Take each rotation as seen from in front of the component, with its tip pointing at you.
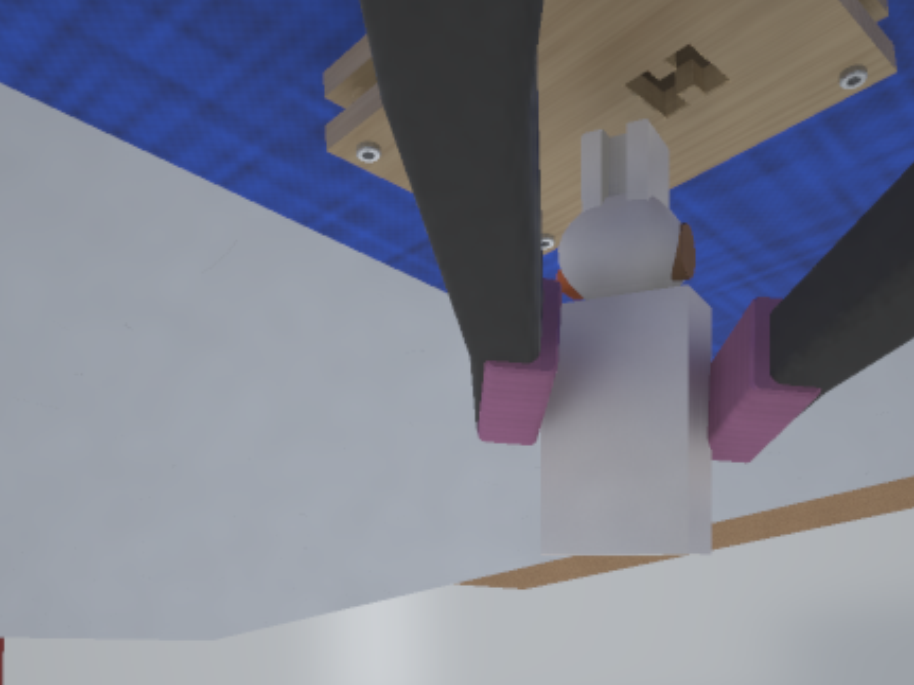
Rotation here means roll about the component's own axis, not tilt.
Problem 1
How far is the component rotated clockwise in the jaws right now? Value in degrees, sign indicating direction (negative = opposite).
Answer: 29
